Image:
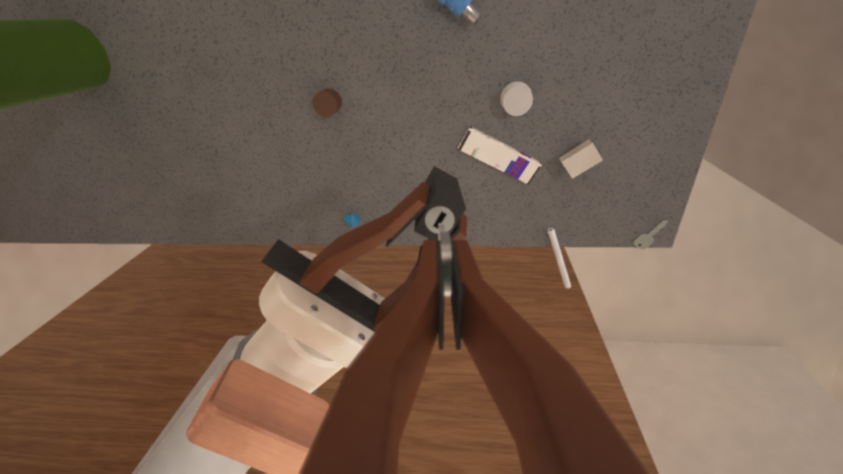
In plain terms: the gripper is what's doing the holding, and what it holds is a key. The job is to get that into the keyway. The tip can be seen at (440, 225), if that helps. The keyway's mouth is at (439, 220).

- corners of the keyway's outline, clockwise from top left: (441, 211), (447, 214), (438, 229), (432, 226)
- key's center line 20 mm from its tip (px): (442, 244)
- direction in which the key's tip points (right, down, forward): [0.01, -0.39, 0.92]
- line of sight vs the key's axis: 22 degrees
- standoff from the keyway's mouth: 12.0 mm
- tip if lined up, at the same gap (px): (440, 229)
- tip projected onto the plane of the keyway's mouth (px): (440, 216)
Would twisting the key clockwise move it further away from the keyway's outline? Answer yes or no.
No
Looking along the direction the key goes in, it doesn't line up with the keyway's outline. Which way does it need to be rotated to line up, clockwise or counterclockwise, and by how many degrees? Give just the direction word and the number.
clockwise 29
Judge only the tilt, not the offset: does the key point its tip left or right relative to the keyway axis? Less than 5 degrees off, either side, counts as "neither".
neither
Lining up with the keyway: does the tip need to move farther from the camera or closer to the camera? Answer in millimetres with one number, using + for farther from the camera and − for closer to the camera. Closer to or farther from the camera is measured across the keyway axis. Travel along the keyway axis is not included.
1.7
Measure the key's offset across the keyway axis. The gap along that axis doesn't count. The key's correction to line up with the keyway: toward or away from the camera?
Away
